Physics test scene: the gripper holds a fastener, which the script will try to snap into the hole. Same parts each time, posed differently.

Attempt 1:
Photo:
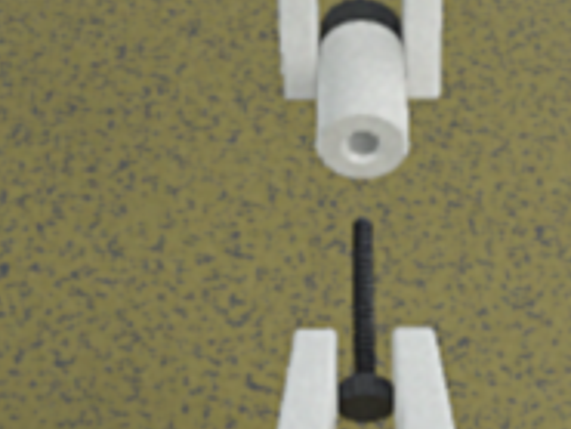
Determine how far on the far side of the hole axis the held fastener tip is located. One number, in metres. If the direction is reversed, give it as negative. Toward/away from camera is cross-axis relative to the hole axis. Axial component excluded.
0.0057
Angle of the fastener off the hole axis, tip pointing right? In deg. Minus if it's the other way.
-0.1
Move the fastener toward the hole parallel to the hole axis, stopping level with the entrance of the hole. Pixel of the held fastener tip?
(361, 178)

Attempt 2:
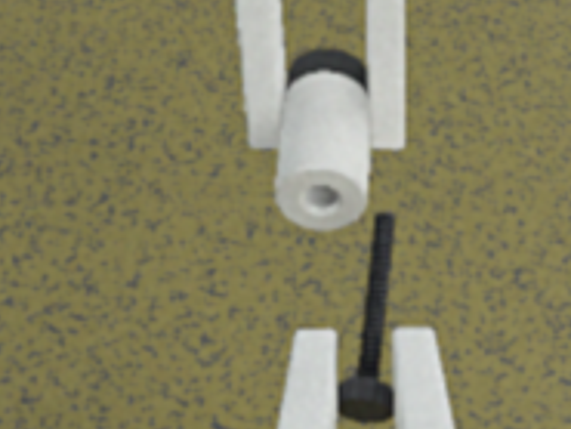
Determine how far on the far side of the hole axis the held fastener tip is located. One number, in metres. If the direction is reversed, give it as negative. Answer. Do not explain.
-0.0007
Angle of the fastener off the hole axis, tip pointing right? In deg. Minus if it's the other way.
4.0
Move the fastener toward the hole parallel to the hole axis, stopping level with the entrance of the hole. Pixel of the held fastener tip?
(385, 199)

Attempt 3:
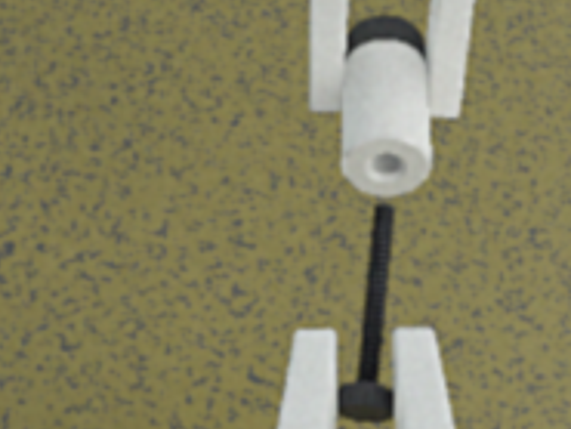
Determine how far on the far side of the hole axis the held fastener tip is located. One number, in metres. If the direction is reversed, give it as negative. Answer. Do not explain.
-0.0038
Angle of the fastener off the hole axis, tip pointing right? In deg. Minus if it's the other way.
5.6
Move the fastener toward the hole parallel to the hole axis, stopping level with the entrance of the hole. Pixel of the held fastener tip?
(384, 148)
